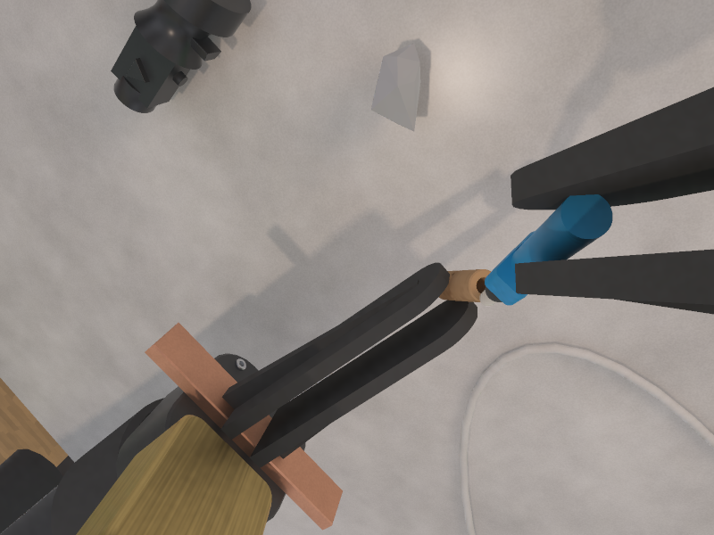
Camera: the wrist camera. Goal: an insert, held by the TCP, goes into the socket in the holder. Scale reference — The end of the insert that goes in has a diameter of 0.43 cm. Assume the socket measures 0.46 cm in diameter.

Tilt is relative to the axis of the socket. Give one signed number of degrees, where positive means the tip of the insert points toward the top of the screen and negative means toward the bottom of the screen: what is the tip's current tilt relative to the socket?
-10
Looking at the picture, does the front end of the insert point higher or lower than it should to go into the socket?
lower
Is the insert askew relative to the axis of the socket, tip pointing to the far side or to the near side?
far side
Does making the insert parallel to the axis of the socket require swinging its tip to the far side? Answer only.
no
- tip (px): x=487, y=298
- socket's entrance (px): x=484, y=285
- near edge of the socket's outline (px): x=476, y=285
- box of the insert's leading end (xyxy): [479, 290, 495, 306]
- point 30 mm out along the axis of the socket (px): x=556, y=286
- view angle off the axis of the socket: 30°
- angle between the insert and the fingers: 22°
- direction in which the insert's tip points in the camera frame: [0.07, 0.22, 0.97]
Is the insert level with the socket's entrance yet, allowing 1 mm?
yes
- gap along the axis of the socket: 0.9 mm
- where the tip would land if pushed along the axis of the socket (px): x=485, y=298
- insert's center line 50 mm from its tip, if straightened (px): x=637, y=306
